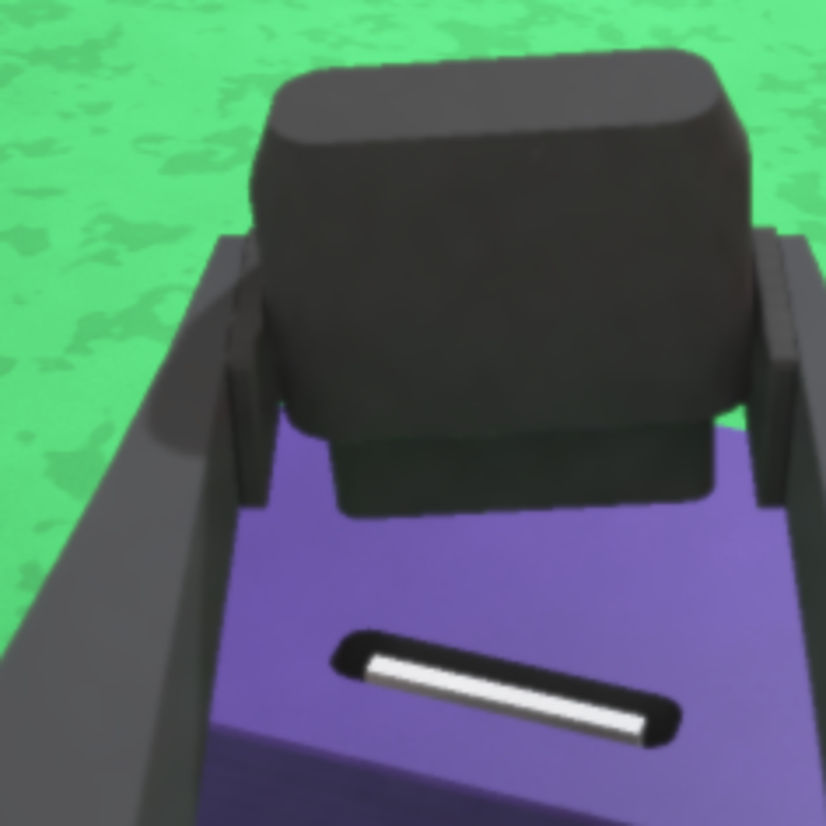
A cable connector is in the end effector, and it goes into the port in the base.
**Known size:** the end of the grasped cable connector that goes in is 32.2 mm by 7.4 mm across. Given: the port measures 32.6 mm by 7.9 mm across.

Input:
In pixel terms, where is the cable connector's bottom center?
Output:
x=525, y=484

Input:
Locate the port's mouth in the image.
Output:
x=504, y=686

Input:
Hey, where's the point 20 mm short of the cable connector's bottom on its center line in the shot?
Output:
x=509, y=293

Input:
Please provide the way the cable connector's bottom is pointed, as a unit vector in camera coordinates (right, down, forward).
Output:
[0.07, 0.81, 0.59]

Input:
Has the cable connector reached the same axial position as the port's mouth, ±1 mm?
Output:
No

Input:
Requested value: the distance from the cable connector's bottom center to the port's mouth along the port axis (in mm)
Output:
23

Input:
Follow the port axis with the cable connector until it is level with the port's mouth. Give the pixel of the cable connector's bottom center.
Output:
x=512, y=697

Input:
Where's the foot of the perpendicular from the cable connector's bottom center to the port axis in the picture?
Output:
x=516, y=474

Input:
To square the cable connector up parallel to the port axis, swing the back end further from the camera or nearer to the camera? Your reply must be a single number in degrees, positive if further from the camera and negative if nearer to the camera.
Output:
8

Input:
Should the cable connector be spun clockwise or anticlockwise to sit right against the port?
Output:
clockwise

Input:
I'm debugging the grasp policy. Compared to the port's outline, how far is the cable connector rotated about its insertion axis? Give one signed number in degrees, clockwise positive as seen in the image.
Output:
-17°

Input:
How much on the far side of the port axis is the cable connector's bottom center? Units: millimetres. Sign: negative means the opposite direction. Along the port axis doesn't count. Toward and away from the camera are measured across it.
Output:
-2

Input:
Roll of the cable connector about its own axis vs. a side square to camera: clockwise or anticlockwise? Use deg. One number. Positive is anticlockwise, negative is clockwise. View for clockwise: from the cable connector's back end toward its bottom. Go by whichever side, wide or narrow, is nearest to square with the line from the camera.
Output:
-3

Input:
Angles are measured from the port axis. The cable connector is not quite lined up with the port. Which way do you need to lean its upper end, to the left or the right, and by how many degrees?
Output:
To the right, 6°

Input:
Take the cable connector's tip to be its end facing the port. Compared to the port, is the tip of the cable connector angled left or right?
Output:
Right.
